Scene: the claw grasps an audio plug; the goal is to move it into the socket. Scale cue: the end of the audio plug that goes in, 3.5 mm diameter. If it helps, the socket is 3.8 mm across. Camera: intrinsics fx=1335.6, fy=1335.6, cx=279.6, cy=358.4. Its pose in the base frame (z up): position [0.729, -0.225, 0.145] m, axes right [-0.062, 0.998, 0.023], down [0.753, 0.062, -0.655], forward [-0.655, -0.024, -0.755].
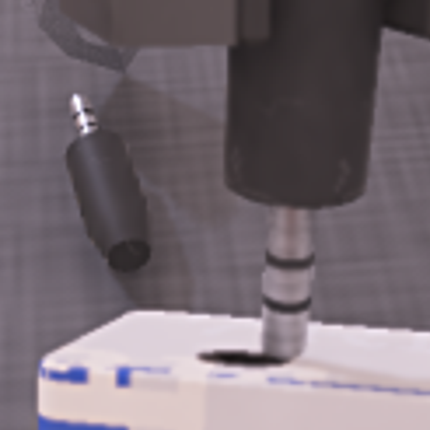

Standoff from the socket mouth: 0.5 mm
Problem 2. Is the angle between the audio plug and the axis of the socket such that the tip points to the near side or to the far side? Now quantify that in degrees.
19.3 degrees to the far side
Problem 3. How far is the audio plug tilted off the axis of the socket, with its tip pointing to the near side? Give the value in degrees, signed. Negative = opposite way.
-19.3
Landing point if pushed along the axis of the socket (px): [282, 359]
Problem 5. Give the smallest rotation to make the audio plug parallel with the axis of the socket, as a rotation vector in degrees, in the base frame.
[1, -19, 1]
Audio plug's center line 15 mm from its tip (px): [295, 167]
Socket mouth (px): [243, 359]
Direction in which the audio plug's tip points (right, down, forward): [-0.06, 0.87, 0.49]
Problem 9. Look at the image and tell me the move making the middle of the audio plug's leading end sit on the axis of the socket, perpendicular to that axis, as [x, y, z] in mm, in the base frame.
[0.8, -3.0, 0.6]
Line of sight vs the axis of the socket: 79.7 degrees
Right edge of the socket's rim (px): [268, 360]
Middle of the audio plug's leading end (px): [283, 352]
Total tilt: 19.3 degrees
